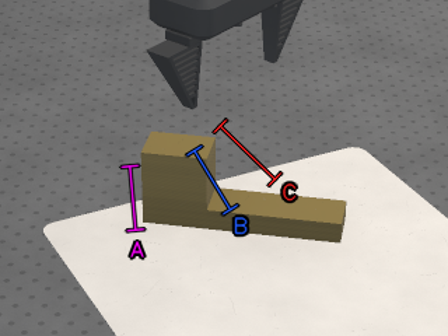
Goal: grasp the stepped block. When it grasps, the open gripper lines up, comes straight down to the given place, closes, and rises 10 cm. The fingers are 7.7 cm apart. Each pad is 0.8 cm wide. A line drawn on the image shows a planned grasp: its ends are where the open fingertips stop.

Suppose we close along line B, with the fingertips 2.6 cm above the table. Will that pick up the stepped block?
No
